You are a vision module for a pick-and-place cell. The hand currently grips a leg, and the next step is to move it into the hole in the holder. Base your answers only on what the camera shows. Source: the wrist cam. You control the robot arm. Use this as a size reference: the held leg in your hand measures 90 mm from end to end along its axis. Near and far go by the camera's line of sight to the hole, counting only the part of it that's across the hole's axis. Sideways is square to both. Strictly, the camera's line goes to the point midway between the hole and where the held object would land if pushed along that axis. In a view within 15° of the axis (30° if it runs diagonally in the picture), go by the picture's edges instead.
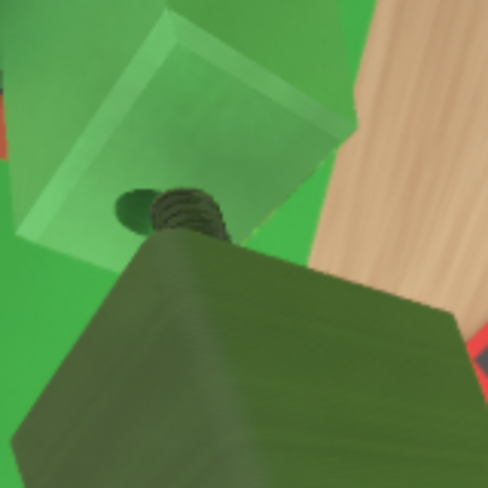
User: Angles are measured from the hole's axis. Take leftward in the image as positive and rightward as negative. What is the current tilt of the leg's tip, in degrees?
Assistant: 10.1°
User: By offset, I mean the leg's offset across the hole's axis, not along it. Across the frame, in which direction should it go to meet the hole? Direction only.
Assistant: left
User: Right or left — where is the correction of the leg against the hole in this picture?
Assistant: Left
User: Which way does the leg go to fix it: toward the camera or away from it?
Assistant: Away from the camera, 7 mm.
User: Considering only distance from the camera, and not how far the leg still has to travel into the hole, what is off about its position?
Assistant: It is too close to the camera
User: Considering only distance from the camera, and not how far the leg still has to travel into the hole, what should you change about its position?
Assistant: Move it farther from the camera
